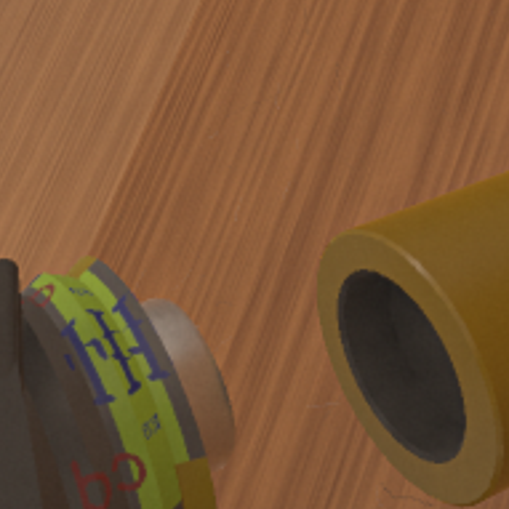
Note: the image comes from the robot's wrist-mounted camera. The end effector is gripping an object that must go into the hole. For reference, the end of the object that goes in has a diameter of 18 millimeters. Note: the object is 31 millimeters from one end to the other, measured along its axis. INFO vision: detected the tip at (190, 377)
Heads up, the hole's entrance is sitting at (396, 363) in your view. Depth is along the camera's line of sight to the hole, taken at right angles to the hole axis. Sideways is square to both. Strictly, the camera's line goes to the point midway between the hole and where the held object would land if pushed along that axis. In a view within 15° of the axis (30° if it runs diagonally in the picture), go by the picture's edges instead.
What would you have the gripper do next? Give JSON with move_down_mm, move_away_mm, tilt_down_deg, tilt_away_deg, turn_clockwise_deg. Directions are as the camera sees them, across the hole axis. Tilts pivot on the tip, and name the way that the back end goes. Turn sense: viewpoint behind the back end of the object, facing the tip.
{"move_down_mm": 6.3, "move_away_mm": -11.0, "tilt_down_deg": -3, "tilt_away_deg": 0, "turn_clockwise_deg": 0}
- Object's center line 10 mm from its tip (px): (109, 415)
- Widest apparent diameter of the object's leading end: 173 px
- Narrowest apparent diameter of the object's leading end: 55 px
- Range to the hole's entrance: 11.9 cm
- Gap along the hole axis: 18 mm
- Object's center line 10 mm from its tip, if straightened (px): (108, 411)
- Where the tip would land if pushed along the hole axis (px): (323, 324)
